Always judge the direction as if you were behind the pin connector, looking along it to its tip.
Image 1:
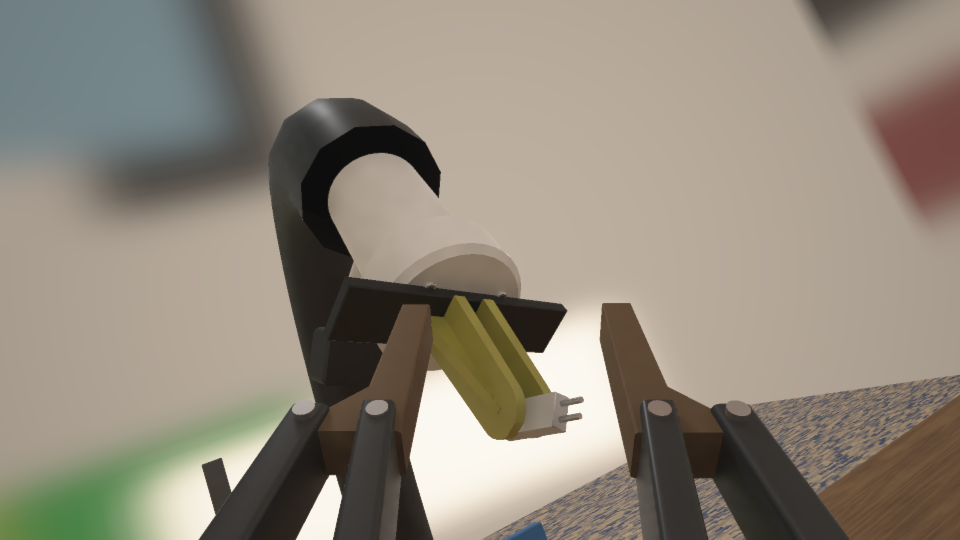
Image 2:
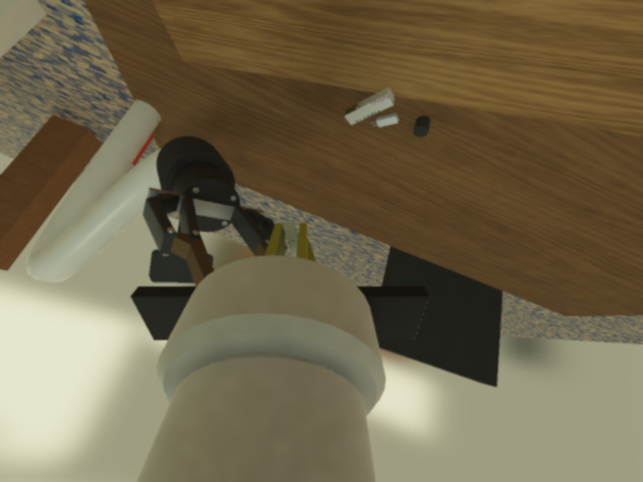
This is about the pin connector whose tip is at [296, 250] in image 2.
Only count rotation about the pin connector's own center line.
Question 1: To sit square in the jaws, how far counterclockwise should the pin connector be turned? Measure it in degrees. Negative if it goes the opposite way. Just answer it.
-18
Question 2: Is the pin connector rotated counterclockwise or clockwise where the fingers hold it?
Counterclockwise
